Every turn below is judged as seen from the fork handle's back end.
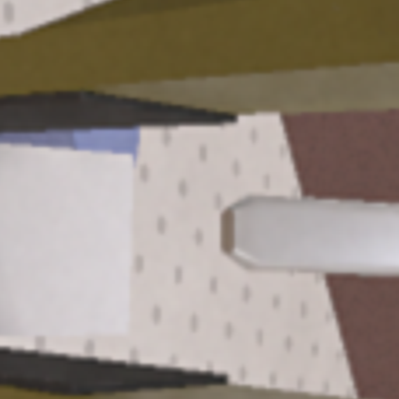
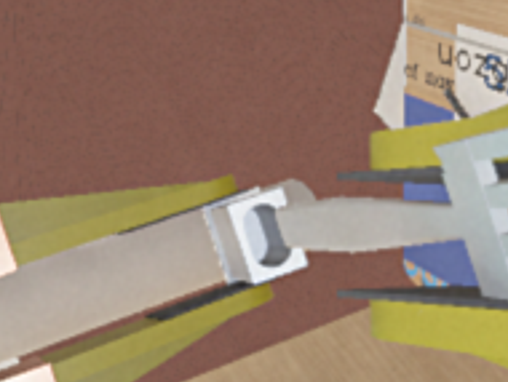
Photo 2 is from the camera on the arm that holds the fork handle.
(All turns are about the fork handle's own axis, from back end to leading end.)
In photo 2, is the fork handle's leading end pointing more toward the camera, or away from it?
Away
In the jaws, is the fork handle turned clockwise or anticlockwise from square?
Anticlockwise
